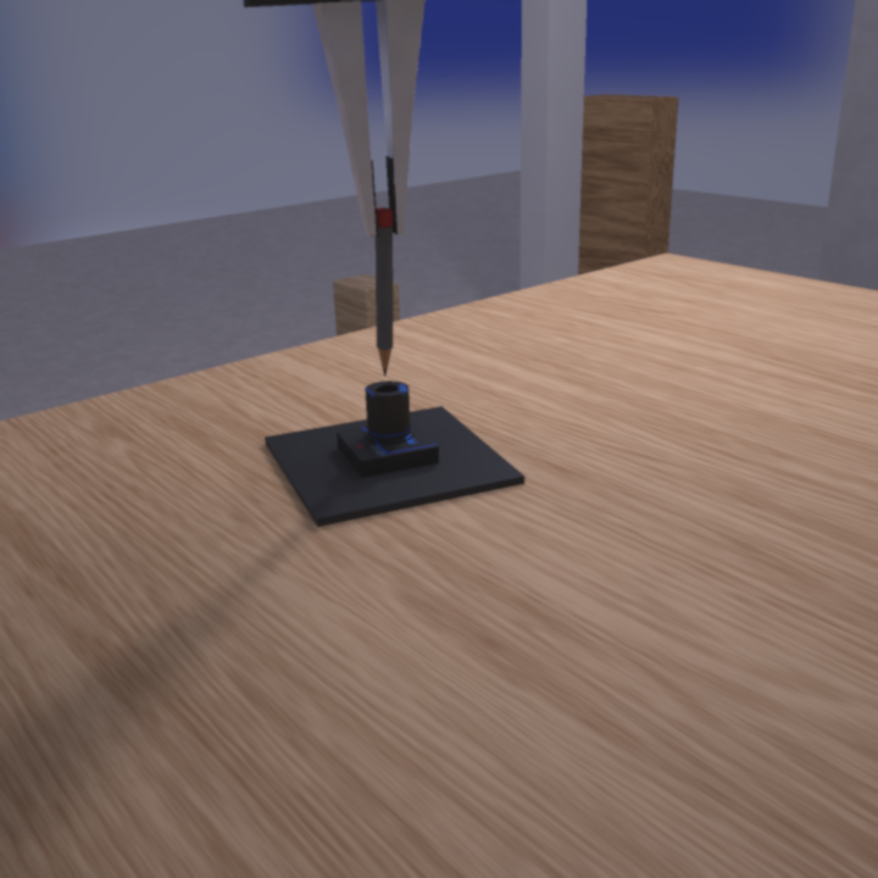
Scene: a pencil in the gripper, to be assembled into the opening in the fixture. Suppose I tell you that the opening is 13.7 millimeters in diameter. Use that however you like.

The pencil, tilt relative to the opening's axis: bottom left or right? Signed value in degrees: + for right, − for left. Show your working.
Bottom at [385, 375]
50 mm back along its center line: [384, 290]
If it were straight, that would be at [380, 291]
The difference has a component of 3.7 px right
At about 1.79 px/mm, that's 3.7 / 1.79 = 2.1 mm
Its top leans asin(2.1 / 50) = 2° that way, so its bottom points left
=> -2
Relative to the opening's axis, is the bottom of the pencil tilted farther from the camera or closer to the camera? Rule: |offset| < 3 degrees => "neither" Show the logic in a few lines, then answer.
If it were straight, the pencil would be seen about 71° from end-on
It's seen about 71° from end-on
Its top leans 71 - 71 = 0°
=> neither
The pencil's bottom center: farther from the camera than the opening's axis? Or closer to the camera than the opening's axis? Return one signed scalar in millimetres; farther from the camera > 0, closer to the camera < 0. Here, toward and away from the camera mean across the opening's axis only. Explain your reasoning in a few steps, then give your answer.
Bottom at [385, 375], opening at [386, 388]
Gap along the axis ≈ 6.6 mm
Pushed straight in, it lands at [385, 386]
Its miss has a component of 1.6 px farther from the camera
Scale that way ≈ 0.59 px/mm
Offset = 1.6 / 0.59 = 2.7 mm
=> 2.7
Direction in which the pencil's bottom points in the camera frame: [-0.01, 0.92, 0.39]
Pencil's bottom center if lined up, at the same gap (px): [386, 377]
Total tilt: 2 degrees
